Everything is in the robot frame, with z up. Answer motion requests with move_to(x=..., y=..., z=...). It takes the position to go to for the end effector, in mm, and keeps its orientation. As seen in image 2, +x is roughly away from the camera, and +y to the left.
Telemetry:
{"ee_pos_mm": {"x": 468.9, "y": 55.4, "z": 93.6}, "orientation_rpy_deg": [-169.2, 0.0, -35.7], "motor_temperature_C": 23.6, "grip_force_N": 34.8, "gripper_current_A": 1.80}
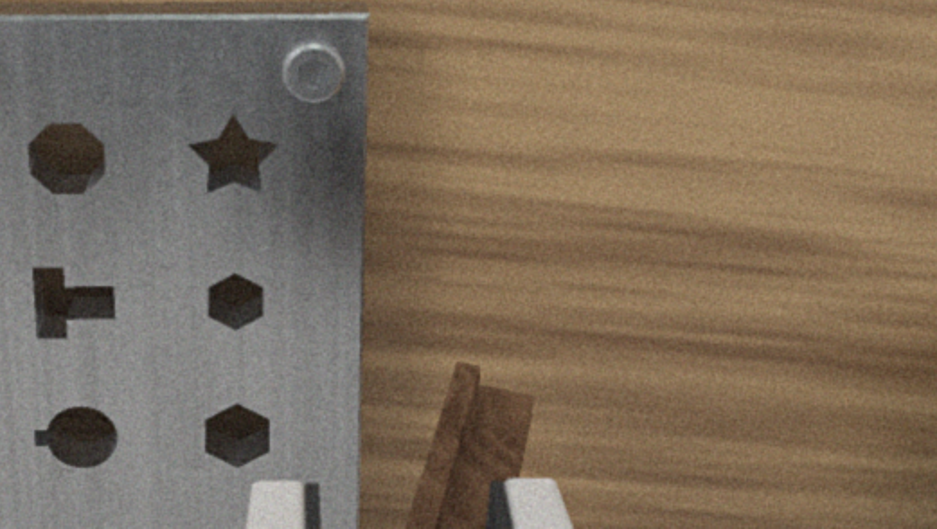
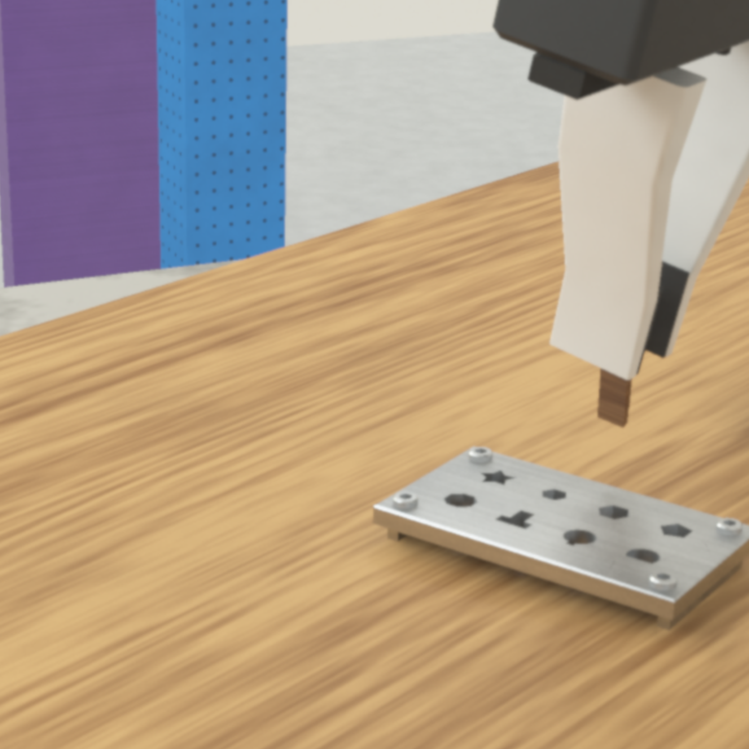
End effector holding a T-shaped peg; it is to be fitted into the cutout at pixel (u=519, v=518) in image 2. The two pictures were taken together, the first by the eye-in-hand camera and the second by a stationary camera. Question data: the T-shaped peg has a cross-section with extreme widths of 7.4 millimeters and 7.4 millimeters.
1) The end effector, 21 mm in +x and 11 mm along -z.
move_to(x=489.9, y=55.4, z=82.6)

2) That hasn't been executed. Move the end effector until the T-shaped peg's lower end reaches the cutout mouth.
move_to(x=436.5, y=82.2, z=80.3)
